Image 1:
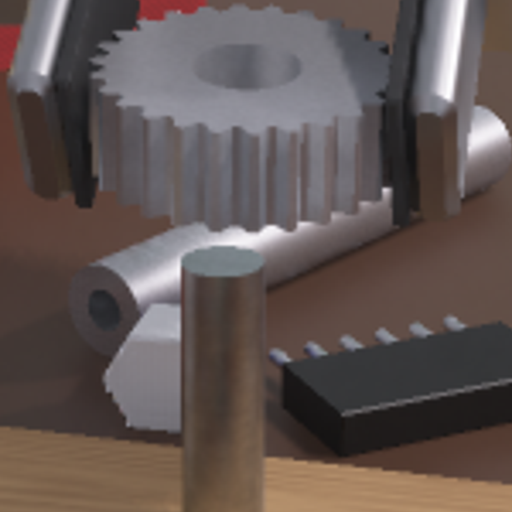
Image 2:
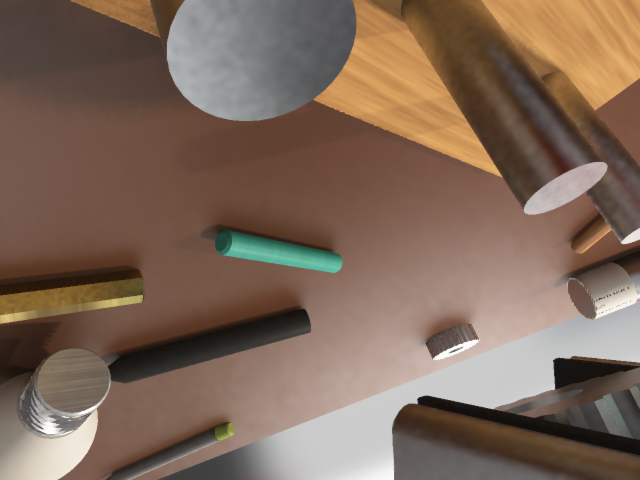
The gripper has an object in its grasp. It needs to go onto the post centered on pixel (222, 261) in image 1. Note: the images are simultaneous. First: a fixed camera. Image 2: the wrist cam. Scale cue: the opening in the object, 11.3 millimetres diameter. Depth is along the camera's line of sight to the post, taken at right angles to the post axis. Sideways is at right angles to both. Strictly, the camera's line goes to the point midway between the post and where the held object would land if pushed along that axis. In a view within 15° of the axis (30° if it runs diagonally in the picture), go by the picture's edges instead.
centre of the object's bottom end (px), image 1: (245, 162)
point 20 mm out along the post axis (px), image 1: (222, 87)
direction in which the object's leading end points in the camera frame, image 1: [-0.05, 0.91, 0.42]
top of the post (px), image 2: (564, 189)
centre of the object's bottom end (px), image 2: (536, 403)
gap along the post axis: 18 mm
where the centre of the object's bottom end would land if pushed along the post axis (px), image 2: (467, 274)
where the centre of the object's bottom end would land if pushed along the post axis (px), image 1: (244, 330)
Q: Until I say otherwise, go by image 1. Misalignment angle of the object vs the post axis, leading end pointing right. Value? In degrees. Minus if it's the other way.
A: -1
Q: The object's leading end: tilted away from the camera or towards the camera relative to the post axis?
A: away
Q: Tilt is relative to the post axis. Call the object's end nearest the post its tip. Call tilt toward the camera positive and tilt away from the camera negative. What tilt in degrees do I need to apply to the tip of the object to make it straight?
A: +6°
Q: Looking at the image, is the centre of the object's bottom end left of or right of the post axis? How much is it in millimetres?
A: 2 mm right
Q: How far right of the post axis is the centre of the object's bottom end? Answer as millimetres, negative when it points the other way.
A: 2
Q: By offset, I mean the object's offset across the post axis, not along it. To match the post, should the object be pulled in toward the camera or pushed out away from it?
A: Pushed out
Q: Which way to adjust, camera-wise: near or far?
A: Far.
